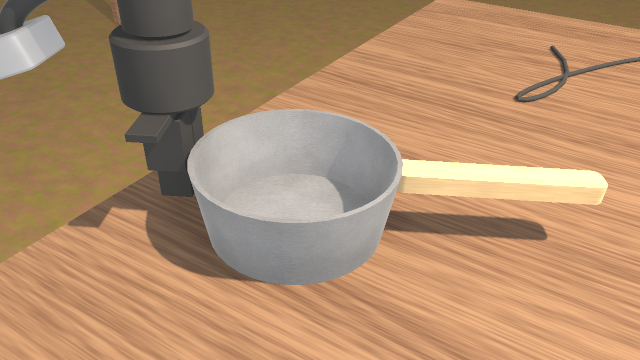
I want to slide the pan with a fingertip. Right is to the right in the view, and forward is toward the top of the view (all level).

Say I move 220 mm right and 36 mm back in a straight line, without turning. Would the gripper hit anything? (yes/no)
yes
